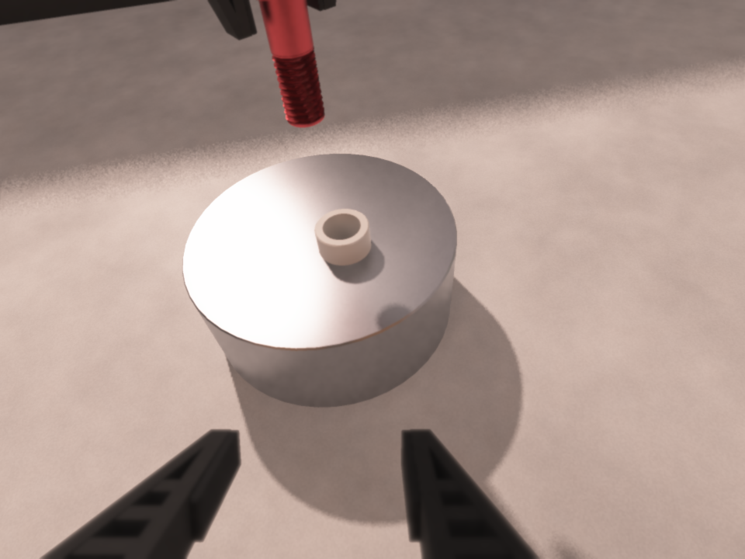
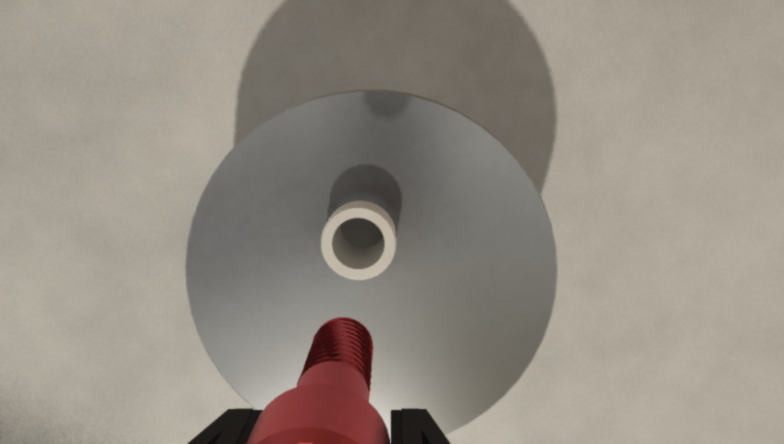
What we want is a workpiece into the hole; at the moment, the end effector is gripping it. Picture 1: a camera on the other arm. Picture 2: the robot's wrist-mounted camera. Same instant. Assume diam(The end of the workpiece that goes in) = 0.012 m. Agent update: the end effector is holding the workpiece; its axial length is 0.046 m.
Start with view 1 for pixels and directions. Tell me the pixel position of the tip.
(306, 117)

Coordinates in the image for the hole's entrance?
(341, 226)

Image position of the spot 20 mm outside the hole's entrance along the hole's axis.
(333, 179)

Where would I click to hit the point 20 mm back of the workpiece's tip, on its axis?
(292, 49)

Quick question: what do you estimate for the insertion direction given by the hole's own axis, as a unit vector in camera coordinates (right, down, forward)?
[0.07, 0.64, 0.76]

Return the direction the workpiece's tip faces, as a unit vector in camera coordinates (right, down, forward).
[0.07, 0.64, 0.76]

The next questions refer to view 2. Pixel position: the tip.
(343, 344)

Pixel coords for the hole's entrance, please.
(358, 243)

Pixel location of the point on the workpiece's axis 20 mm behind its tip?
(332, 395)

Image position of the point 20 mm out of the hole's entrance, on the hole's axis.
(352, 263)

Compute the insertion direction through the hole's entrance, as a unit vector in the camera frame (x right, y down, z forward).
[0.00, -0.18, 0.98]

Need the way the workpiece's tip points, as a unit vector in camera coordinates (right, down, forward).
[0.00, -0.18, 0.98]

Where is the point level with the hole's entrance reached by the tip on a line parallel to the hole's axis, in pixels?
(355, 289)

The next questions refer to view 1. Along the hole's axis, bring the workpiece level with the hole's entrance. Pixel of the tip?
(324, 208)

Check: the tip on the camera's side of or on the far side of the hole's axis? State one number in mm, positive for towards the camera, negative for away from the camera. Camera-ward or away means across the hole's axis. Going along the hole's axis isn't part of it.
-11.1

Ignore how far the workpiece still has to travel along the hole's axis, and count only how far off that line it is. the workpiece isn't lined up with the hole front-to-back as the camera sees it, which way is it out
back, away from the camera

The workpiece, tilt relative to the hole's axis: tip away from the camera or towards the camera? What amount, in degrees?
0°

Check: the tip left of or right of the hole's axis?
left

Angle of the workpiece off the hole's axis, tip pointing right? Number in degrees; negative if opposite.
0
